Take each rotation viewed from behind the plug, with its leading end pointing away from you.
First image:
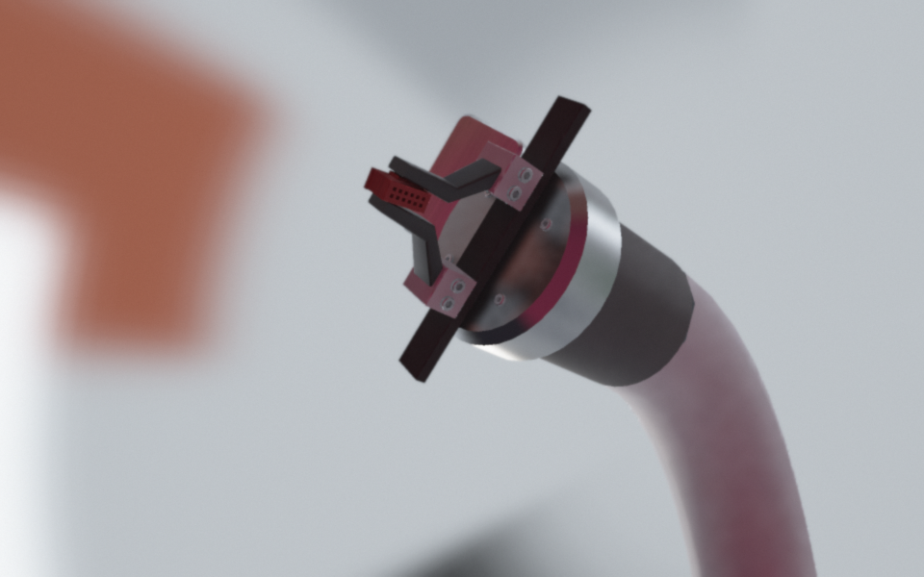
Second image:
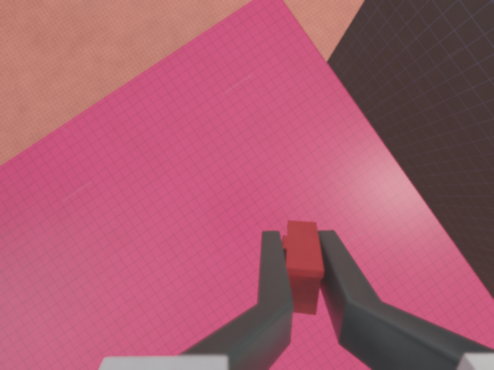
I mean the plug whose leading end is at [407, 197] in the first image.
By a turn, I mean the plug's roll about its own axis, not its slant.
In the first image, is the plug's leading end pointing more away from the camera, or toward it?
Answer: toward

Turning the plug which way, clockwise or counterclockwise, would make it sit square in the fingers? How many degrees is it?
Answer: 9 degrees counterclockwise

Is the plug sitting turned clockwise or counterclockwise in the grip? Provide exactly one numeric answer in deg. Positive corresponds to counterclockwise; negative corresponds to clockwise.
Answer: -9
